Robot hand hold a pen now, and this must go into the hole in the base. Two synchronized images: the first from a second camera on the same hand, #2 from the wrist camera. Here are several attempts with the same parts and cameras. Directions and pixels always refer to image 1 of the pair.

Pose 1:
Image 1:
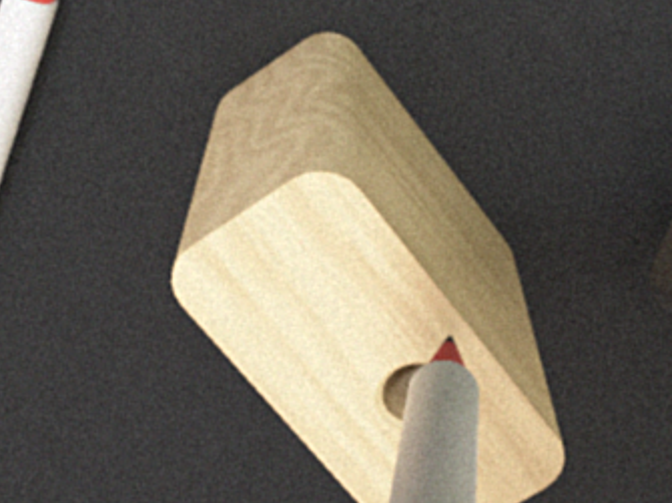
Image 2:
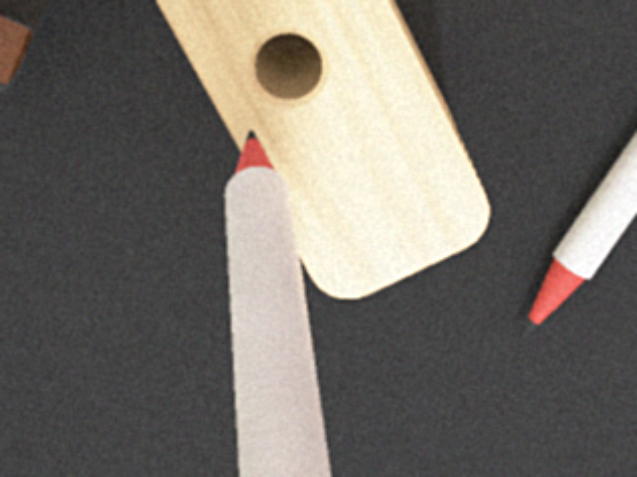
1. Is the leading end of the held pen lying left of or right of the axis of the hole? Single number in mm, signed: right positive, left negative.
6
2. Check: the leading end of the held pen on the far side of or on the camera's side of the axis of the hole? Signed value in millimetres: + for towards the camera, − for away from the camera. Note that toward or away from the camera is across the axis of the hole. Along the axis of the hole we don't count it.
12
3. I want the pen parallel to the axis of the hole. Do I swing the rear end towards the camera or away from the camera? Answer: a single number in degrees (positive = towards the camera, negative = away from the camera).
-12
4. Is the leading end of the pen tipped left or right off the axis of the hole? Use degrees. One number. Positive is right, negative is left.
6
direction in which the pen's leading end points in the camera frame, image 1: [0.10, -0.17, 0.98]

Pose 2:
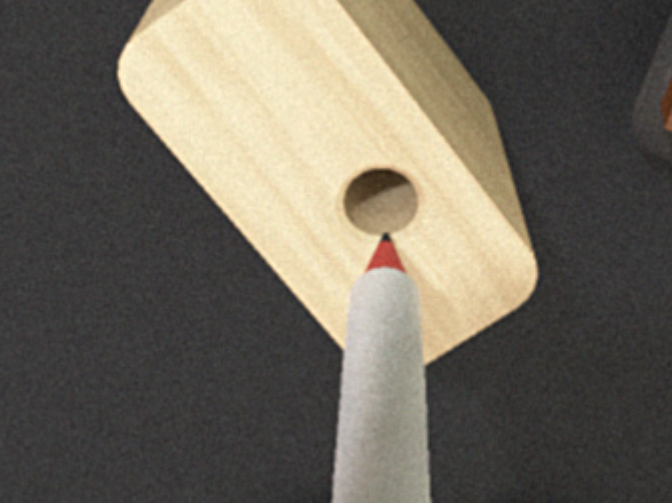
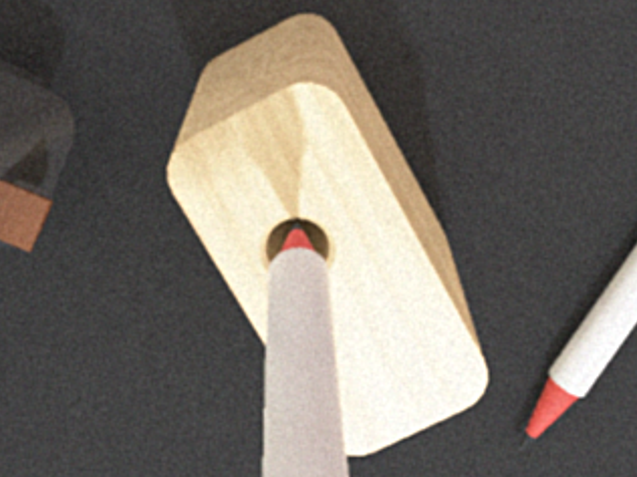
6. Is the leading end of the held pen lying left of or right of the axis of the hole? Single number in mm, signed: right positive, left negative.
1
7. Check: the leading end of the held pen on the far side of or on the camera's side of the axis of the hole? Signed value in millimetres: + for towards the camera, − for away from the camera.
-5
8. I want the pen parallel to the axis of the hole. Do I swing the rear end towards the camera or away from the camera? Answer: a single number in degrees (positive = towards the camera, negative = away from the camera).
-2
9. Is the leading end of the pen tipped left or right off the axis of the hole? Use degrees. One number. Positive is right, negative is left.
2
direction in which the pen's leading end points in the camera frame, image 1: [0.02, -0.32, 0.95]

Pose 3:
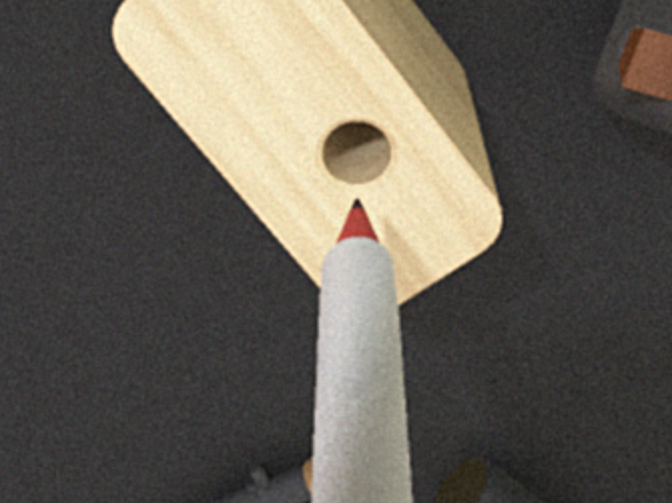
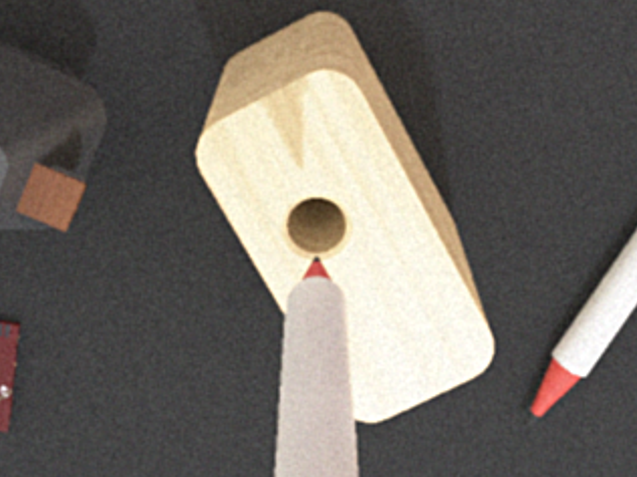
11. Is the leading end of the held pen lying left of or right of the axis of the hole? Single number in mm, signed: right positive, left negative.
0
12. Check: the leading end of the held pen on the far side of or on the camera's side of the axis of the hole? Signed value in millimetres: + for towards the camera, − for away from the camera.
0
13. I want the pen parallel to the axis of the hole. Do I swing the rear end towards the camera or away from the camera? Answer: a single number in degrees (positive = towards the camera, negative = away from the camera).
0
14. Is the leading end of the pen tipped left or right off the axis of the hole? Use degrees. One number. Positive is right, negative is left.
0
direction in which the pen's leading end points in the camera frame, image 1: [-0.02, -0.36, 0.93]

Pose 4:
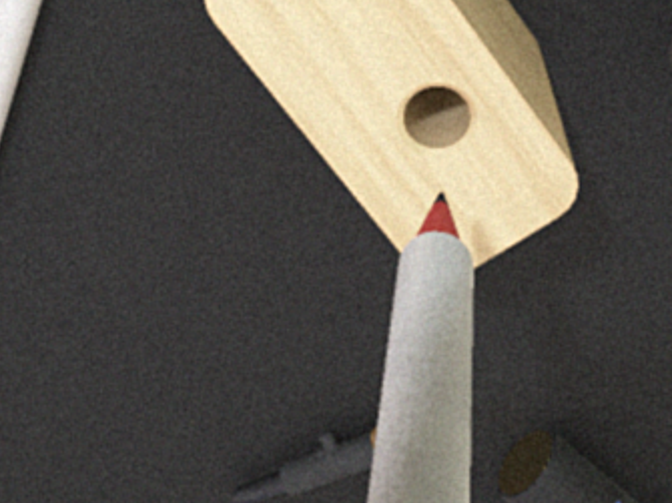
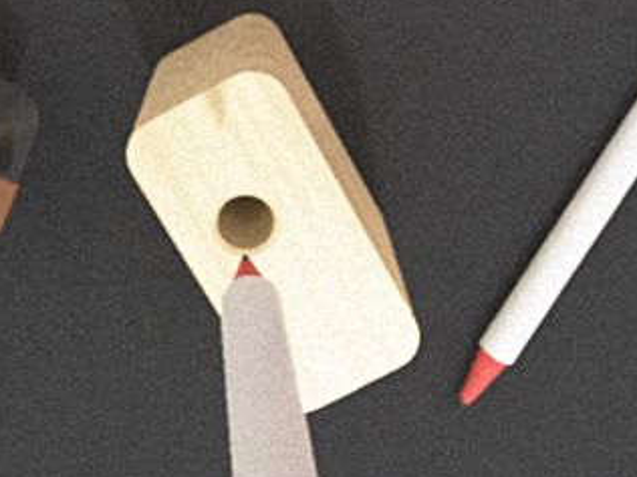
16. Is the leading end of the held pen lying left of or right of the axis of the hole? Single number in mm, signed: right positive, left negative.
0
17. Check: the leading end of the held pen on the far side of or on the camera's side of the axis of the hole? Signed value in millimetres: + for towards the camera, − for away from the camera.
-2
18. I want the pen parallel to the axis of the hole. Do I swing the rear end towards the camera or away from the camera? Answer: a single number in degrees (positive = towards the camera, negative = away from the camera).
0
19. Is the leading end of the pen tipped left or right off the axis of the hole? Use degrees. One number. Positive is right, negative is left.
3
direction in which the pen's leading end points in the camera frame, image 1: [0.09, -0.37, 0.92]

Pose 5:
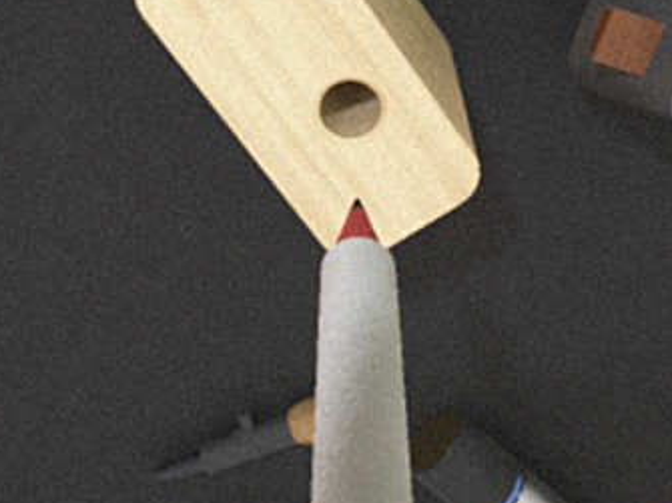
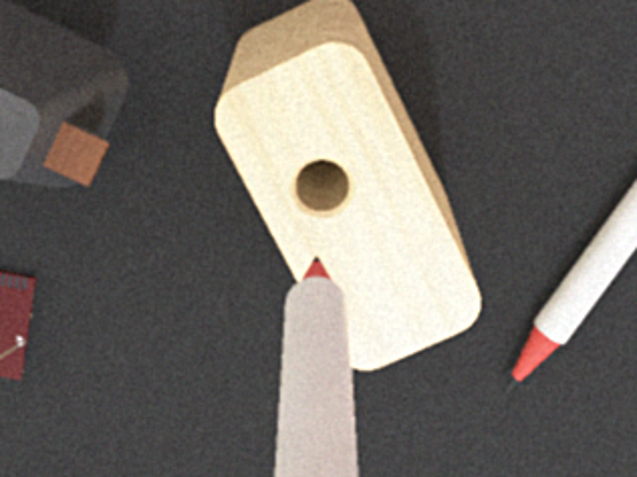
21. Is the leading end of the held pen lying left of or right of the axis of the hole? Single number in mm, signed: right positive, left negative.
1
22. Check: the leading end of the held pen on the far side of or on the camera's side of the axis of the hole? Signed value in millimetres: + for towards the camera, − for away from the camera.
1
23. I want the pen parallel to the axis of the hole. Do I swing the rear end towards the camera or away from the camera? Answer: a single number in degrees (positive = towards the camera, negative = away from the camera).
0
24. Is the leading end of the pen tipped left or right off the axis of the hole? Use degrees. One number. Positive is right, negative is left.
0
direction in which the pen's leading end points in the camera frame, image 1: [-0.02, -0.36, 0.93]

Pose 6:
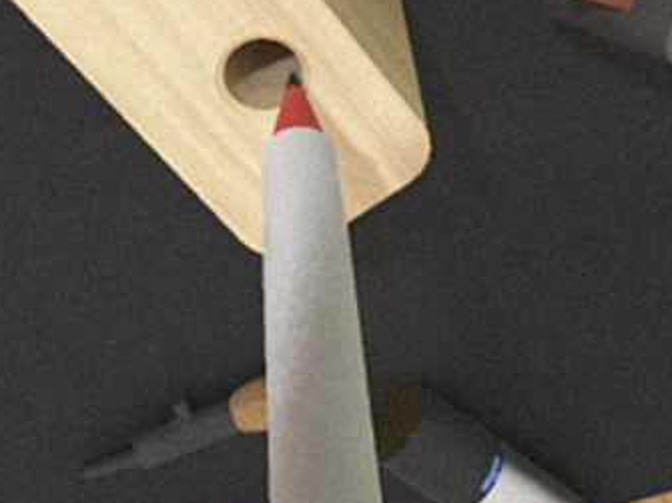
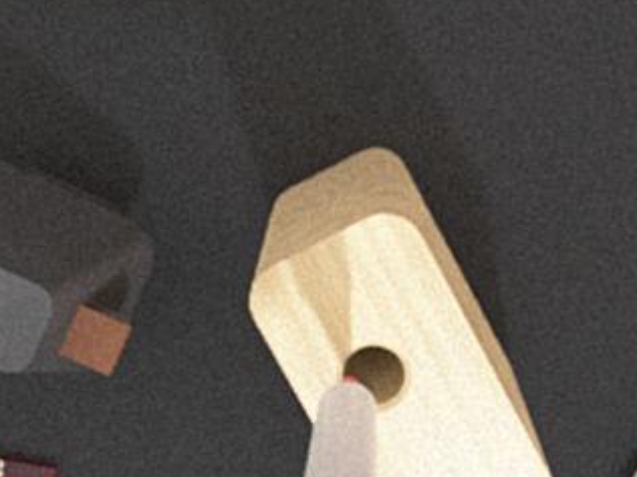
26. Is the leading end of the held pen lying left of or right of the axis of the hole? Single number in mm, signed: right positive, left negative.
4
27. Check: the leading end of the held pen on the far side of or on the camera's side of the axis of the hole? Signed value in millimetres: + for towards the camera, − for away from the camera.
1
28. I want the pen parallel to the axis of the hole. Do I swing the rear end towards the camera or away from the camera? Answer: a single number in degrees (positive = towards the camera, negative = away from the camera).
5
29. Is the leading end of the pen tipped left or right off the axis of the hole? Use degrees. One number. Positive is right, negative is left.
-3
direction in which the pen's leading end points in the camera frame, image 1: [-0.09, -0.53, 0.84]
